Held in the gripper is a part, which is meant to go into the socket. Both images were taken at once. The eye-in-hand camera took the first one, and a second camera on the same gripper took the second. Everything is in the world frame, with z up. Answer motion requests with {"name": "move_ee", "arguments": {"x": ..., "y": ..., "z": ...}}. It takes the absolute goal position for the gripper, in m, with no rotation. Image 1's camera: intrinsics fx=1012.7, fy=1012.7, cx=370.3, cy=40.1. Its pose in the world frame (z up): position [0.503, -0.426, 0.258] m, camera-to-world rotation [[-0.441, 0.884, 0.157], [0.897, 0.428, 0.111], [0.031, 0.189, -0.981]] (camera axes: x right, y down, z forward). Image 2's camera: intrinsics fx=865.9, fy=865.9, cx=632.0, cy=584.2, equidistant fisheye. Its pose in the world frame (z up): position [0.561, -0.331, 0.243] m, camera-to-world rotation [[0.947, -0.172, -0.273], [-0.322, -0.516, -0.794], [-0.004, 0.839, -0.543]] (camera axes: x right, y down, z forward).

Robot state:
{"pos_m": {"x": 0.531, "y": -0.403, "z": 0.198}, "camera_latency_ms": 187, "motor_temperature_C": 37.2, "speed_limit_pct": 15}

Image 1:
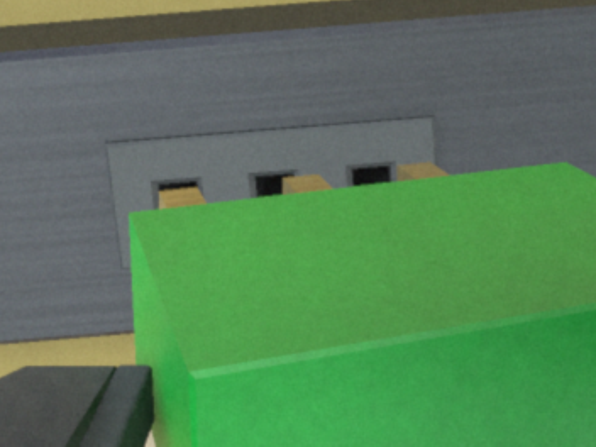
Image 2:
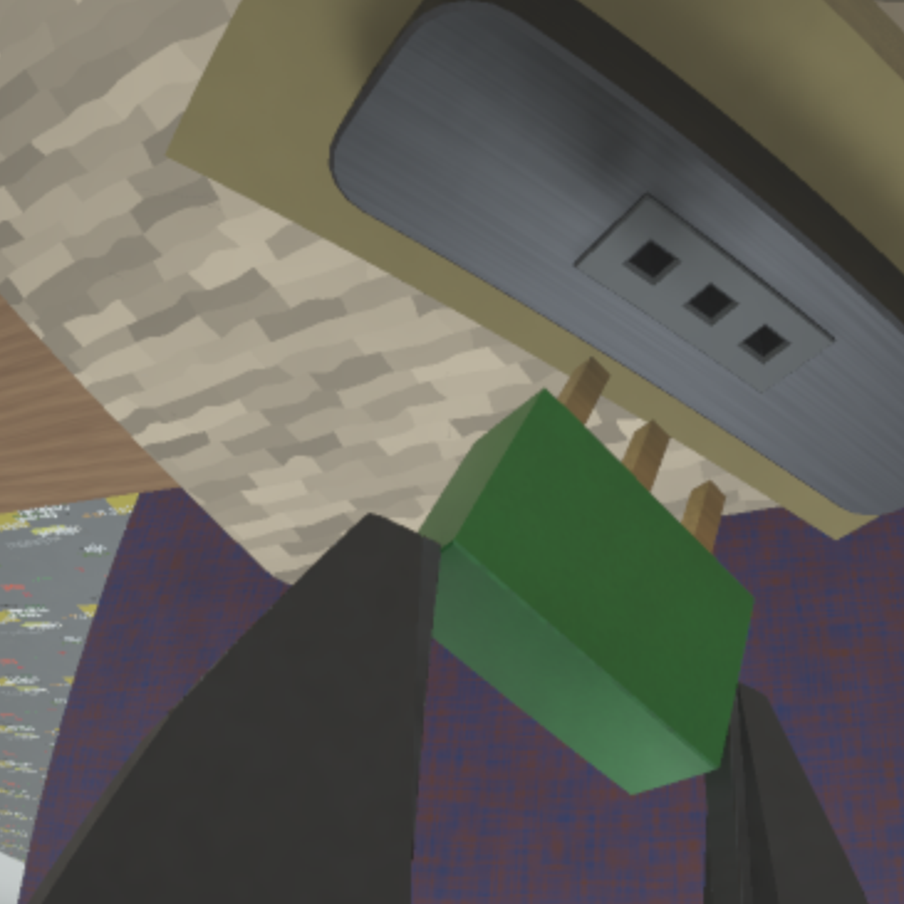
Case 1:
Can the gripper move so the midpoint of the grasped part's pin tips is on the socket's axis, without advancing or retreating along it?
{"name": "move_ee", "arguments": {"x": 0.541, "y": -0.403, "z": 0.198}}

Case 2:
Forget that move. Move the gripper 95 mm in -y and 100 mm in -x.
{"name": "move_ee", "arguments": {"x": 0.431, "y": -0.498, "z": 0.198}}
